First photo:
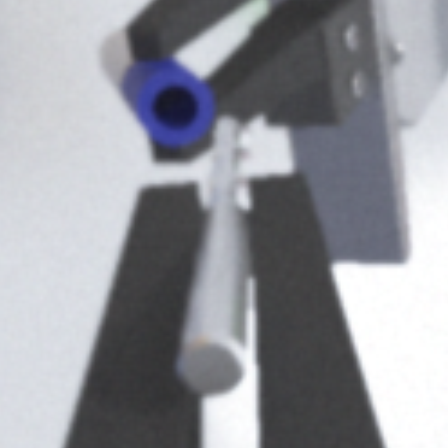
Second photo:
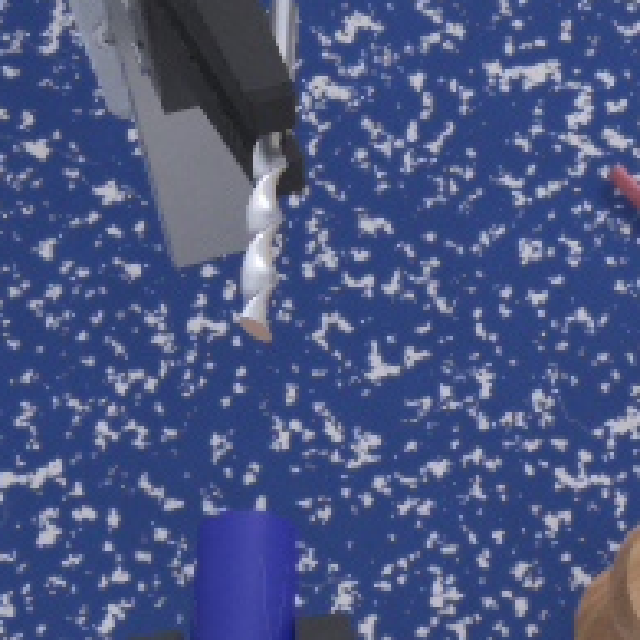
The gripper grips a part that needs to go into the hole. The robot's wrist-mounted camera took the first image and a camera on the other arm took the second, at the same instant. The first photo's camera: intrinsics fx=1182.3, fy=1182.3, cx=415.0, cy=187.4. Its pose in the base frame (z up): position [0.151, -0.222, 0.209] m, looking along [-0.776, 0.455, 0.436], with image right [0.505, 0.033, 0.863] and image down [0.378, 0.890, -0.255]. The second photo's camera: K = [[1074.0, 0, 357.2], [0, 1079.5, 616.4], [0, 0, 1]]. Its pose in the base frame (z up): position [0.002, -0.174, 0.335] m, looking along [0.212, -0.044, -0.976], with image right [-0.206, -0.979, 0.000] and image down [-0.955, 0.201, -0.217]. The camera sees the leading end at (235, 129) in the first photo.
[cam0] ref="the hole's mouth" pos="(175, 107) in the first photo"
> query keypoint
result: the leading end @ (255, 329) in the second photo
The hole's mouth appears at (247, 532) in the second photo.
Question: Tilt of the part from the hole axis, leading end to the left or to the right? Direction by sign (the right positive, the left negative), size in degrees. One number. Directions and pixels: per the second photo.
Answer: -1
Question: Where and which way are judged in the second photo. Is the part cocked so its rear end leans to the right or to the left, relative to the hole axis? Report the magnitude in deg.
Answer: Right, 1°
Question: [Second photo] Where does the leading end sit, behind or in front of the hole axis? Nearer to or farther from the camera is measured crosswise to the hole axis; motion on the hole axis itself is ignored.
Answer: In front
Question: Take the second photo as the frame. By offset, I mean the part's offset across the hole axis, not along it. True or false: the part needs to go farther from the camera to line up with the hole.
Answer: True
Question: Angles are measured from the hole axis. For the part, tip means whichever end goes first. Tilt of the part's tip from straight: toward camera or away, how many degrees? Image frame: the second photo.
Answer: Toward, 12°
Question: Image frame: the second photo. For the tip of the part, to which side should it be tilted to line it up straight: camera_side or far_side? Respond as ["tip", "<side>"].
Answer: ["tip", "far_side"]
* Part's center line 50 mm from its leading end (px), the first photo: (217, 318)
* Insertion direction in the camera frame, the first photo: [-0.34, -0.22, 0.92]
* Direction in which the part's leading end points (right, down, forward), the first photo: [-0.13, -0.27, 0.96]
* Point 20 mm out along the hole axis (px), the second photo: (257, 339)
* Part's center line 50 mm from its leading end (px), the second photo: (280, 40)
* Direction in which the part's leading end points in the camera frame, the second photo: [0.00, 0.82, -0.57]
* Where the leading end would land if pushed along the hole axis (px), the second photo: (246, 516)
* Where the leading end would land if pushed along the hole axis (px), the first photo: (202, 100)
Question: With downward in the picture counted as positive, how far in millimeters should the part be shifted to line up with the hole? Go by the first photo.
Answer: +0.7 mm
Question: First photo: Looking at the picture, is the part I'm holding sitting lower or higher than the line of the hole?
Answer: higher
